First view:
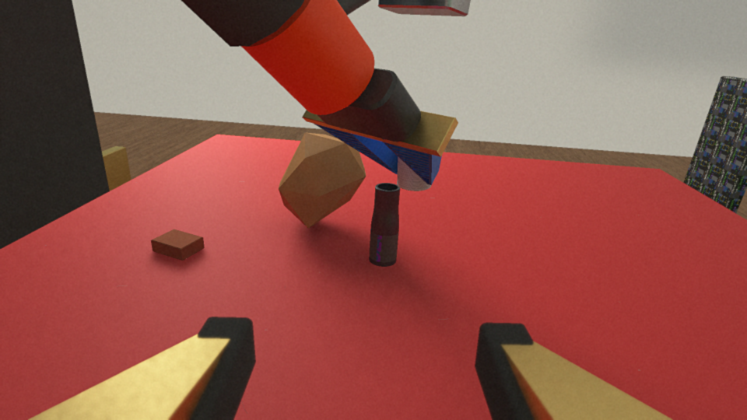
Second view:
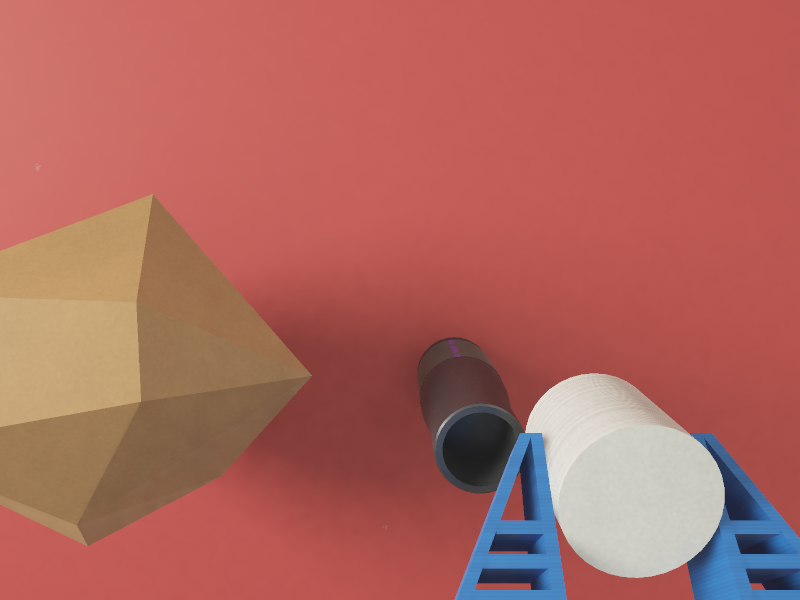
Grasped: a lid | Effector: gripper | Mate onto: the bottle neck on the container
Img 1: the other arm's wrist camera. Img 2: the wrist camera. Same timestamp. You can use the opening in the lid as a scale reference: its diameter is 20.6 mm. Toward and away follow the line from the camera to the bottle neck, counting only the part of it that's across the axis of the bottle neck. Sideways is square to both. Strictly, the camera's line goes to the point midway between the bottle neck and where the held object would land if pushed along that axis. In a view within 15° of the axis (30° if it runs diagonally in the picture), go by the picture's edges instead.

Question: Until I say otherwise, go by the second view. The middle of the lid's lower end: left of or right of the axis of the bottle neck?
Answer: Right
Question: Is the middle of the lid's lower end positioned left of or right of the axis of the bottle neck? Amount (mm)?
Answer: Right, 20.0 mm
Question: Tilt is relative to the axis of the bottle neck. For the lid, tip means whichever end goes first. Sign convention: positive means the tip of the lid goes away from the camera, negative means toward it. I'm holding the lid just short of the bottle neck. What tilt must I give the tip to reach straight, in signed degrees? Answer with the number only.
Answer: 3
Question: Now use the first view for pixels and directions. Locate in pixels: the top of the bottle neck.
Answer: (387, 186)
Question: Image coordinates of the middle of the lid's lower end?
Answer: (414, 184)
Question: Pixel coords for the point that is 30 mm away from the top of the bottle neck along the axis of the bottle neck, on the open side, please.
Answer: (390, 148)
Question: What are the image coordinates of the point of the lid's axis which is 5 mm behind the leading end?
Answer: (414, 178)
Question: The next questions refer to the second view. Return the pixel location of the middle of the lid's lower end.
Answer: (590, 435)
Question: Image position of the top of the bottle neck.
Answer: (480, 449)
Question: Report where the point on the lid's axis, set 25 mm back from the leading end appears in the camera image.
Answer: (640, 501)
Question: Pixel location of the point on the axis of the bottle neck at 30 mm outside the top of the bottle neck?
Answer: (506, 520)
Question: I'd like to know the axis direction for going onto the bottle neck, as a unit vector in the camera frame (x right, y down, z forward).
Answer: [0.00, -0.13, 0.99]
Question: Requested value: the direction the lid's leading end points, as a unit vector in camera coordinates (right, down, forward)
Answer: [0.00, -0.19, 0.98]
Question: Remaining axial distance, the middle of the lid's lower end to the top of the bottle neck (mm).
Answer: 6.2 mm
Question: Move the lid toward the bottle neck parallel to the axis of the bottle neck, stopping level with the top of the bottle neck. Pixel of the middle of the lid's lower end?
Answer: (580, 425)
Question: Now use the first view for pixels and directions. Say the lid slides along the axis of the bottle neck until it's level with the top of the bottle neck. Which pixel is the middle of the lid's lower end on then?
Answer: (413, 192)
